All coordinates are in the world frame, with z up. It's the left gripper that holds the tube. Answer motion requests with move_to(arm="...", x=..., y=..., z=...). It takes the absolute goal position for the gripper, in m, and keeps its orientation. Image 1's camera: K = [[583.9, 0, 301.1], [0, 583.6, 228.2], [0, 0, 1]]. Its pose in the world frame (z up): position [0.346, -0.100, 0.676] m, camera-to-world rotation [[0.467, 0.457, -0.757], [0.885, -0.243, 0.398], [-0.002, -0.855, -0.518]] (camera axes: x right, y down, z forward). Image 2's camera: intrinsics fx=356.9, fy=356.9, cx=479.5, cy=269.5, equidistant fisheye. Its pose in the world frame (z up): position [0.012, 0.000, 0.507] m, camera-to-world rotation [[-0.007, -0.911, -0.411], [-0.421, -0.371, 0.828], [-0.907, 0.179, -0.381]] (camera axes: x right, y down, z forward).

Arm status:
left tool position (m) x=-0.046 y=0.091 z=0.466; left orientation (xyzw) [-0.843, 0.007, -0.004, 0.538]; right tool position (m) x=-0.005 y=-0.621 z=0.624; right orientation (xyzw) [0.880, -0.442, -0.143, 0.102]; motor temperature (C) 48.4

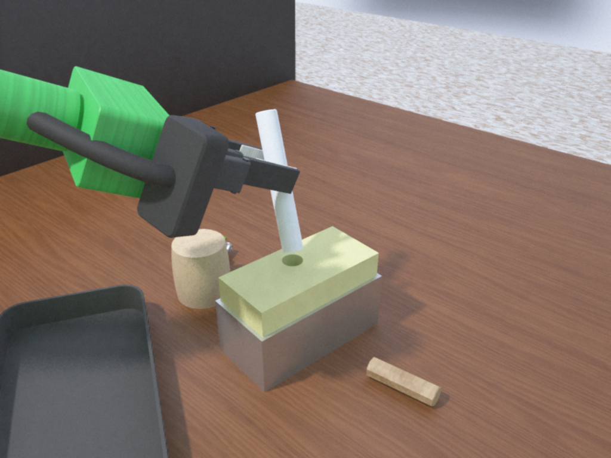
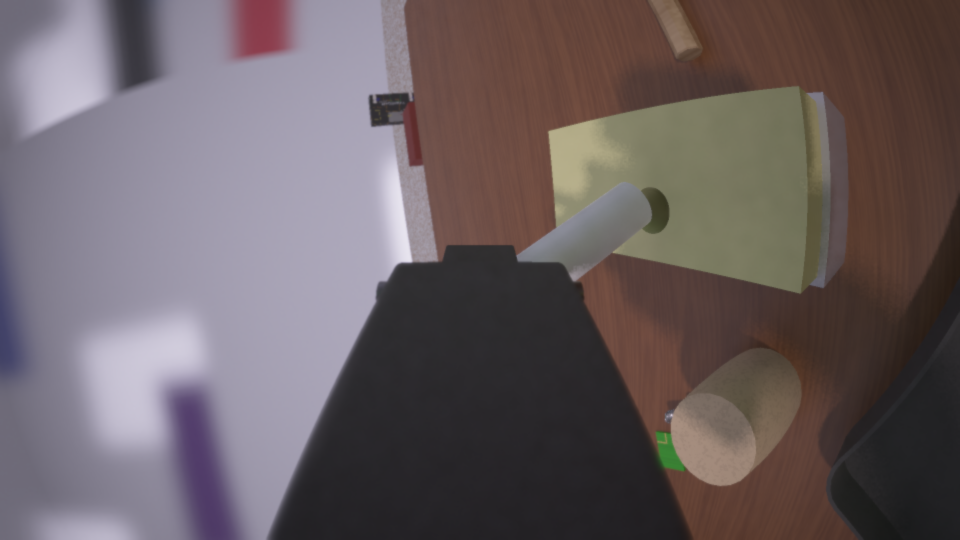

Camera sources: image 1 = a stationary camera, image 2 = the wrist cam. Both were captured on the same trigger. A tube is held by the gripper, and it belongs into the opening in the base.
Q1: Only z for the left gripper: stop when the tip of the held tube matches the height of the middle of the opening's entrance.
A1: move_to(arm="left", x=-0.046, y=0.091, z=0.453)
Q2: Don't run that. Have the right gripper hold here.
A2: move_to(arm="right", x=-0.005, y=-0.621, z=0.624)
